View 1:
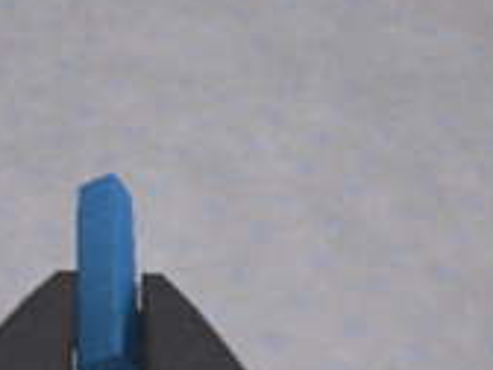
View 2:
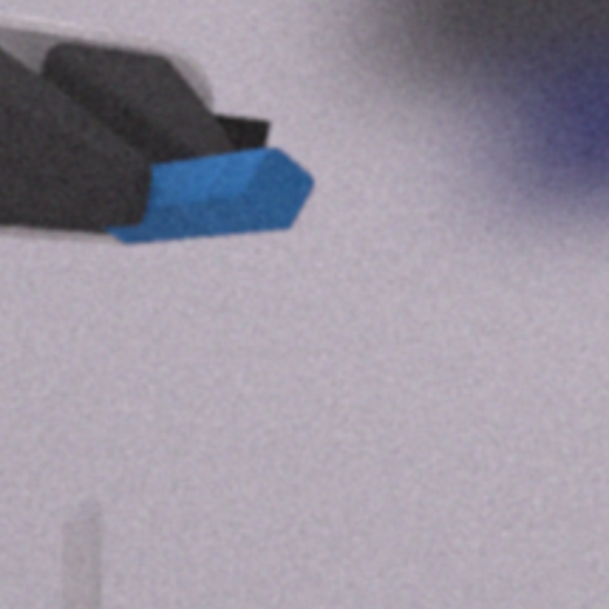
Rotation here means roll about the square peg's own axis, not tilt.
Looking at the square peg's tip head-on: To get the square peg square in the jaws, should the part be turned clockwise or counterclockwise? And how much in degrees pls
counterclockwise, 30°
